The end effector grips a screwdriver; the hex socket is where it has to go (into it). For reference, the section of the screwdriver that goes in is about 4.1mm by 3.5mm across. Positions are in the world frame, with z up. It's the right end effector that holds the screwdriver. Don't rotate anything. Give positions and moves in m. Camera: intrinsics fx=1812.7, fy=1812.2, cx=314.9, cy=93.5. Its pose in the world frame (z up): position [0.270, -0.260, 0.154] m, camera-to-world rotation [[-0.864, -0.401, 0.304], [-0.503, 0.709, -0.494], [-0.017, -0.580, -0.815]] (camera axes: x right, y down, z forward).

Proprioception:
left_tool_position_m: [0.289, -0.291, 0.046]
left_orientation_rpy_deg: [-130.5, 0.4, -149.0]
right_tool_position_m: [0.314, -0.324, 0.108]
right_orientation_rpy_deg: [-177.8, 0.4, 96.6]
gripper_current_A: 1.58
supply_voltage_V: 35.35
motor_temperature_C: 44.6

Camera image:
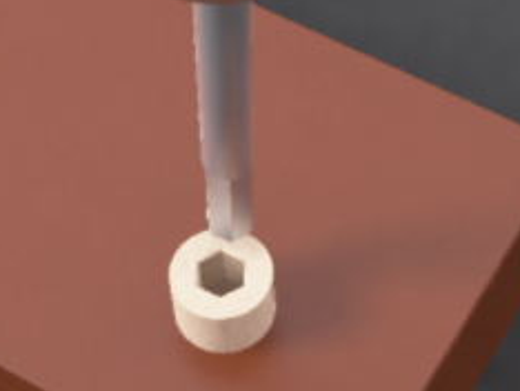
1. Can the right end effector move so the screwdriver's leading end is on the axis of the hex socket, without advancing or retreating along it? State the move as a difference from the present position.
[-0.001, 0.004, 0.000]
